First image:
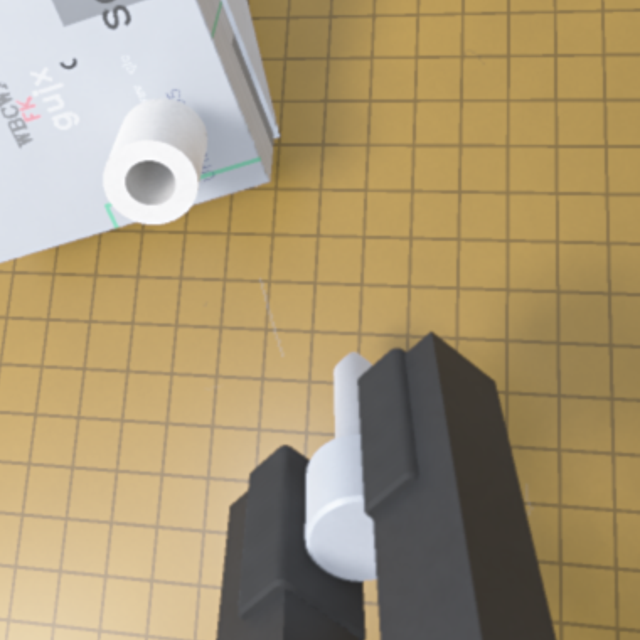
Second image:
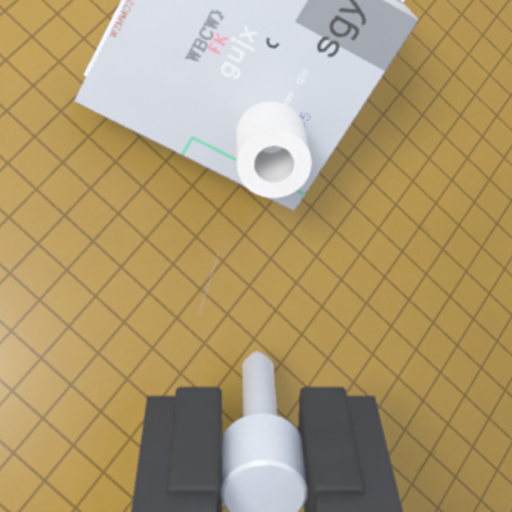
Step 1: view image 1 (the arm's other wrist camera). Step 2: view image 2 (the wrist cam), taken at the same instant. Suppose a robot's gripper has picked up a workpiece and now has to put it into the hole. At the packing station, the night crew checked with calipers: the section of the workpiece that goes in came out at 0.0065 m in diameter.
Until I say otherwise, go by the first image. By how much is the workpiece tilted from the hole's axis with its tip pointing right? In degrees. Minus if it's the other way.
0

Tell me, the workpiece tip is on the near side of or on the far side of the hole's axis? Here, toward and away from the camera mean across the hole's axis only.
far side

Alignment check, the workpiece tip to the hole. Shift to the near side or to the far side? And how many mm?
29 mm to the near side

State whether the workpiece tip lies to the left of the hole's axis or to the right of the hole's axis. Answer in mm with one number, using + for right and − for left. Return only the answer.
34

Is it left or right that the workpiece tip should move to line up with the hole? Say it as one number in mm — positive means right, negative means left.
-34
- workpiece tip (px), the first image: [353, 358]
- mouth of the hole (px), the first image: [150, 183]
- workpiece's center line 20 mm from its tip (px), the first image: [357, 445]
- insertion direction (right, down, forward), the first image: [0.00, -0.38, 0.92]
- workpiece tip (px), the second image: [257, 355]
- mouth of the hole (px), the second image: [274, 164]
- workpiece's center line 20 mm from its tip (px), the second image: [260, 422]
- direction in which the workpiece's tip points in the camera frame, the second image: [0.00, -0.38, 0.92]
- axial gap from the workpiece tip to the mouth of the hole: 0 mm
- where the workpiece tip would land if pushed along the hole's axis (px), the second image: [257, 355]
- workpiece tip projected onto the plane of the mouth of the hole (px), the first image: [353, 357]
